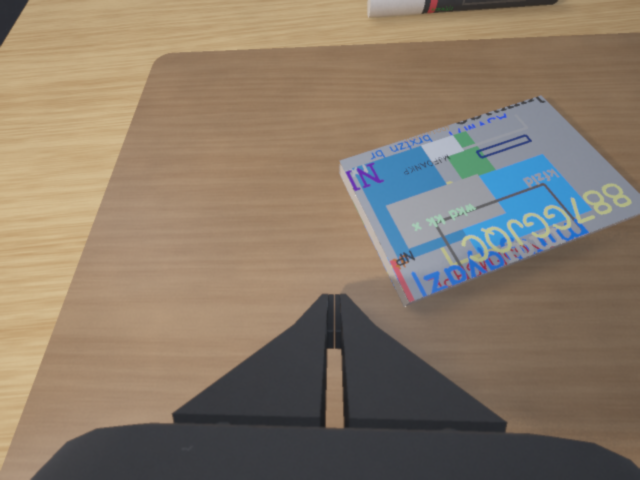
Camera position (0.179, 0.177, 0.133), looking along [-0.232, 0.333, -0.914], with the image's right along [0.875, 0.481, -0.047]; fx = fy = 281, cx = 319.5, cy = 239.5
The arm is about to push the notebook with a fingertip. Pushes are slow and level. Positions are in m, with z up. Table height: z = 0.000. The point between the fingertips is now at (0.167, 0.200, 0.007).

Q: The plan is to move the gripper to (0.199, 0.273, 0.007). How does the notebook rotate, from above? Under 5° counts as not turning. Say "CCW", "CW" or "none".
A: none

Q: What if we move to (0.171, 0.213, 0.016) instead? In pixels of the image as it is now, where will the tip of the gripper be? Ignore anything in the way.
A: (356, 274)

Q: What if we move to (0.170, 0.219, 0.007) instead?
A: (358, 268)
